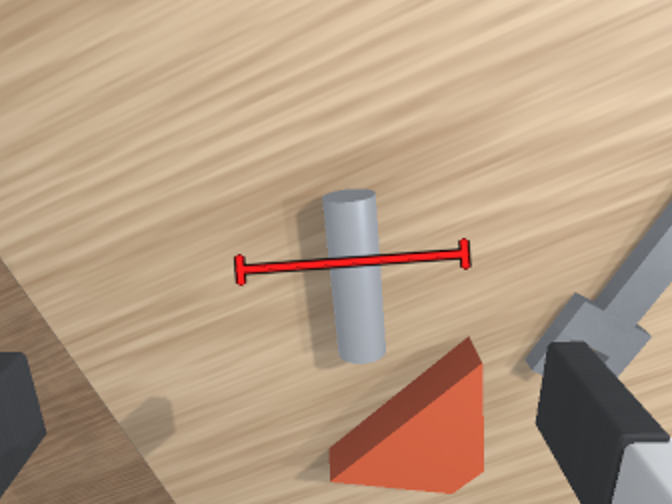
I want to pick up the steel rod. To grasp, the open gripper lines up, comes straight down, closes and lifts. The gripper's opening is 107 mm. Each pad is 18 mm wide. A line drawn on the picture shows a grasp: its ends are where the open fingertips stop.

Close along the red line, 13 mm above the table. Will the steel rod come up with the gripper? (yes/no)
yes
